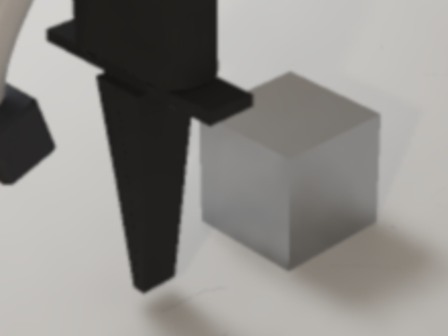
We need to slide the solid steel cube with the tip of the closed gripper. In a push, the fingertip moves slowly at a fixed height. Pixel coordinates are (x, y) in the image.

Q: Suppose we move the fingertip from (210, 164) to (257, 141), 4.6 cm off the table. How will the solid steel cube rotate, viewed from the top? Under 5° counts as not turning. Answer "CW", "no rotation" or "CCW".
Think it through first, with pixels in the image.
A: In the image, it goes mostly right.
The center of mass is at (289, 168). Projected to the push's height, it's at (289, 126).
The push's line passes through the center of mass.
Pushing right, through the center of mass, slides it with almost no turn.
Answer: no rotation
